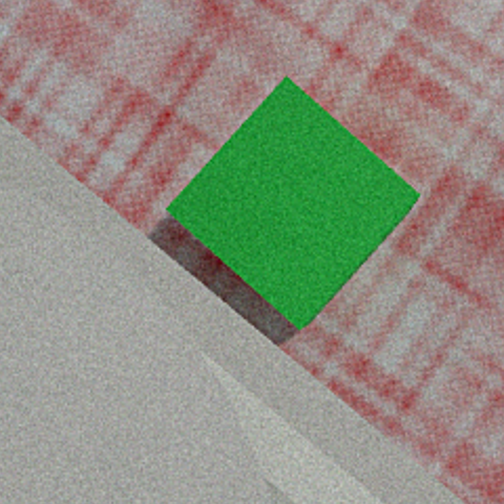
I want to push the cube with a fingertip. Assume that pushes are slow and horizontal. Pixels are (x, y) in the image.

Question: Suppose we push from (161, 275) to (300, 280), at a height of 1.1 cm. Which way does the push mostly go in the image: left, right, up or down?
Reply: right

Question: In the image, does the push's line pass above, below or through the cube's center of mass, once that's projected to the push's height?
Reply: Below it

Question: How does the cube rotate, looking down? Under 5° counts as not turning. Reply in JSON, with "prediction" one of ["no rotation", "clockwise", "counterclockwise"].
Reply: {"prediction": "counterclockwise"}
